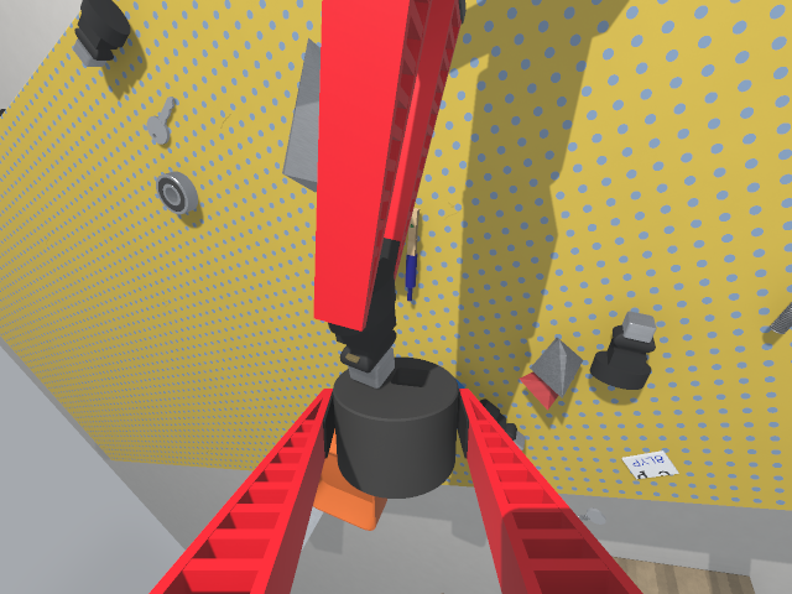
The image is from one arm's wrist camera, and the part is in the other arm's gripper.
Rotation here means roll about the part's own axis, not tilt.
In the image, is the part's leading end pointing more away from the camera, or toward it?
Away
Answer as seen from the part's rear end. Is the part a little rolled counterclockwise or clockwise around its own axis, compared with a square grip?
Clockwise
